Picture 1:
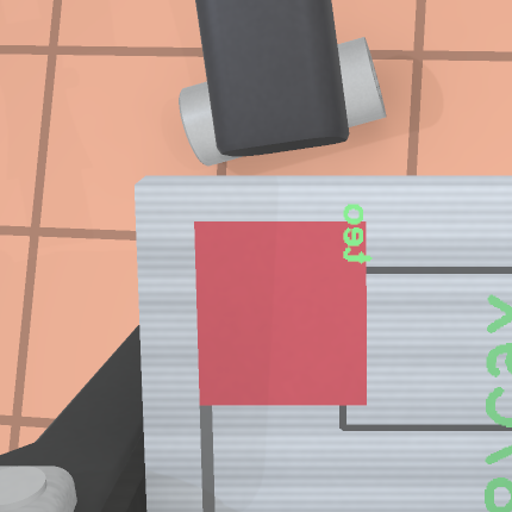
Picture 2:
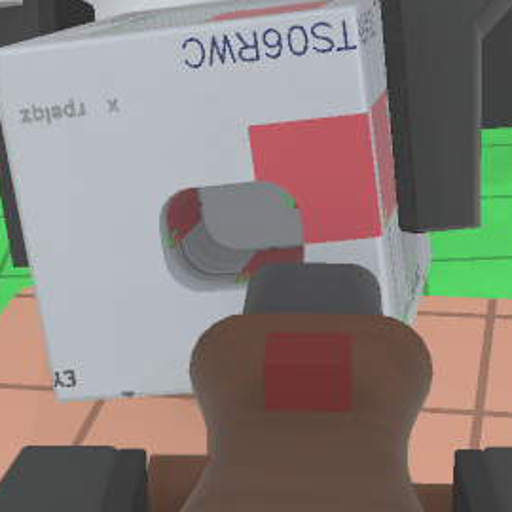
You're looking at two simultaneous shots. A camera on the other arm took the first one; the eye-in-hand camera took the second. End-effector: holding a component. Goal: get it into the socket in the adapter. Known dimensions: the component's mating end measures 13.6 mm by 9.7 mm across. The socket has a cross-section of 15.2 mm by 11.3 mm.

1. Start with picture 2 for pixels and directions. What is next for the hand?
Swing the component's back end 8° to the left, pivoting on its tip. Roll it 8° anticlockwise, as seen from its back end. Move the component 9.2 mm to the left and 6.2 mm toward the top of the picture. Then push it straight in.
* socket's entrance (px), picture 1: (359, 175)
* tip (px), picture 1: (285, 147)
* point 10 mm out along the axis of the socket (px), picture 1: (358, 72)
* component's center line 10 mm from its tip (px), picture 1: (272, 53)
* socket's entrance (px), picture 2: (231, 237)
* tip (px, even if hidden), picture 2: (313, 306)
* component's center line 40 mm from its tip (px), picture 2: (306, 476)
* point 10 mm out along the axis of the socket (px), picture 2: (210, 261)
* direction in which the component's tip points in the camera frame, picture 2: [0.02, -0.35, 0.94]
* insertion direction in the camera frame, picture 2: [0.15, -0.32, 0.94]
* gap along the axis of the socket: 3.0 mm
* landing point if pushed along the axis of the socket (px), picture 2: (318, 298)
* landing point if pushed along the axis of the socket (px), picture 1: (285, 175)
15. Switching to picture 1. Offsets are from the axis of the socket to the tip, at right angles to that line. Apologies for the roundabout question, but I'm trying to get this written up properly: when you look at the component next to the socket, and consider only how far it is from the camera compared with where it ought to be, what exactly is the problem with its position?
It's too far from the camera
